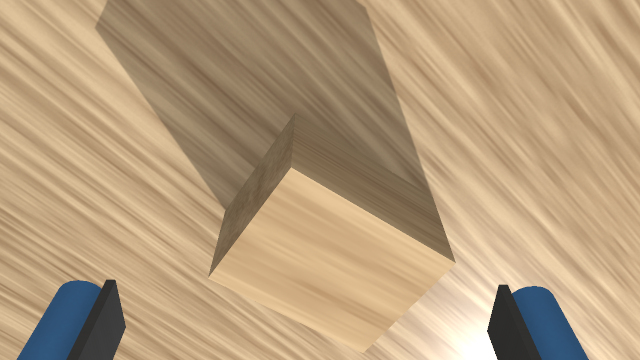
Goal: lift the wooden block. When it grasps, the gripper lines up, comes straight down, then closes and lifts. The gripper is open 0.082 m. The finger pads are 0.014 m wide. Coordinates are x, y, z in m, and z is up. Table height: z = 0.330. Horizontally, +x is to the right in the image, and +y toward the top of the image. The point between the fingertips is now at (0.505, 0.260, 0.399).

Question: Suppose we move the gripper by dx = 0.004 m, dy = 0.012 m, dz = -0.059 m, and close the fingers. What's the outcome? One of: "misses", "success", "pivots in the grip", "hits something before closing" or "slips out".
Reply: slips out
